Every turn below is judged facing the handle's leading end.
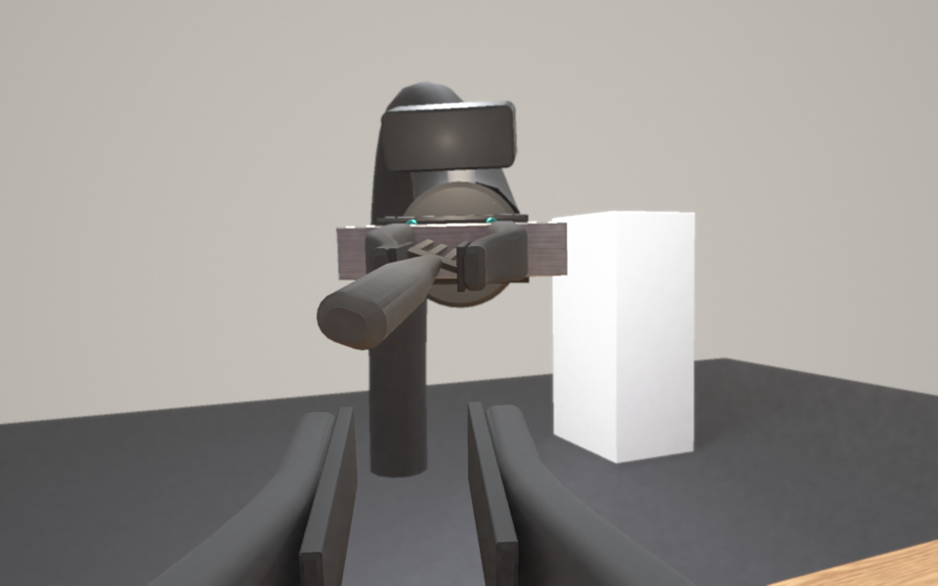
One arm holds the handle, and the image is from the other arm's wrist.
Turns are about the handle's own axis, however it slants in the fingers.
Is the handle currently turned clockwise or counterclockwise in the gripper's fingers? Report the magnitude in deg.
19° clockwise
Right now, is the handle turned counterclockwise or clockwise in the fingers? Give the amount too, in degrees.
19° clockwise
